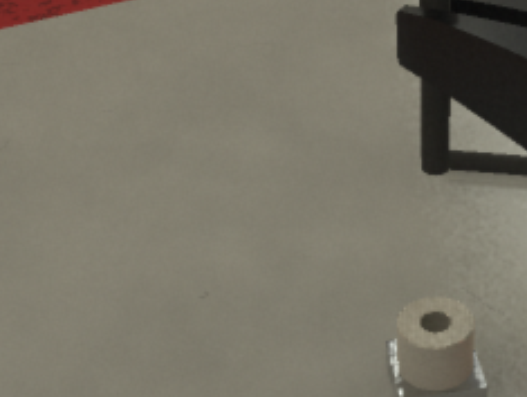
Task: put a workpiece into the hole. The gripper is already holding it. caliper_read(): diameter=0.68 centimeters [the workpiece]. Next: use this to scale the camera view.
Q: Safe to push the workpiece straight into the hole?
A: Yes. It's lined up and straight, so push it straight in.
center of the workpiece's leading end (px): (435, 167)
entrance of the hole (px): (435, 321)
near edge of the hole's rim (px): (435, 331)
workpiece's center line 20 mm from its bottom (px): (435, 94)
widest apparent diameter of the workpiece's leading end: 29 px
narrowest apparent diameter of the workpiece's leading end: 16 px
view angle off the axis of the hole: 48°
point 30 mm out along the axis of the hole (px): (435, 231)
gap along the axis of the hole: 49.0 mm
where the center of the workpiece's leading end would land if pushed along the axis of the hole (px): (435, 320)
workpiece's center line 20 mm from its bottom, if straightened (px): (435, 94)
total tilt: 0°
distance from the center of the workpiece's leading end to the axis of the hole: 0.2 mm
